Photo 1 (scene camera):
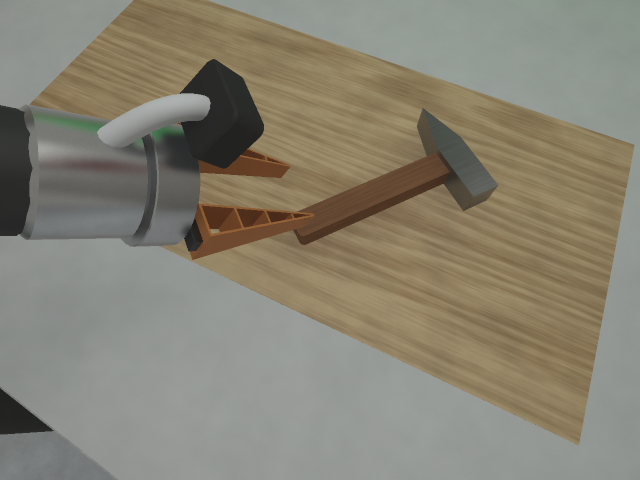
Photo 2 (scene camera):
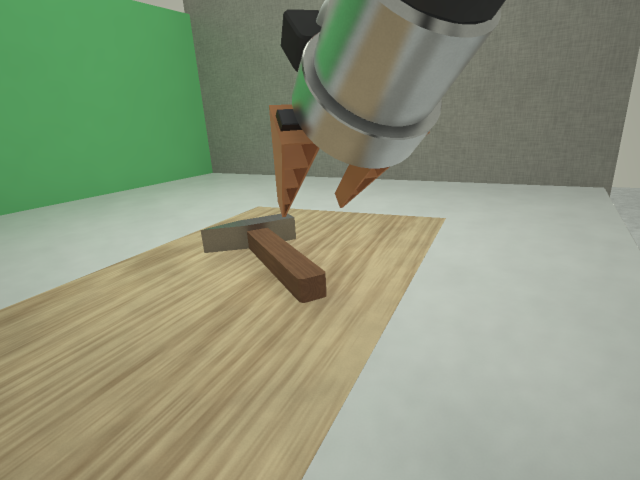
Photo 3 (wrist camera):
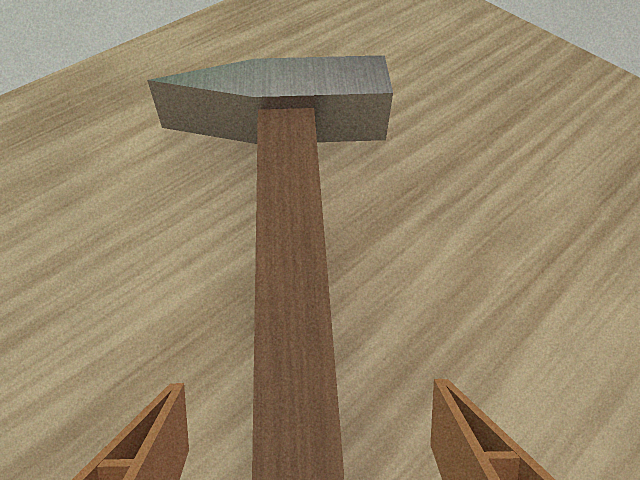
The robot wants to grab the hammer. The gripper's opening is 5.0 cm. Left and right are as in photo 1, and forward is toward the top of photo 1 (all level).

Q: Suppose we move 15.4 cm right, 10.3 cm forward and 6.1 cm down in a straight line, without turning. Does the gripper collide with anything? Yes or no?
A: Yes
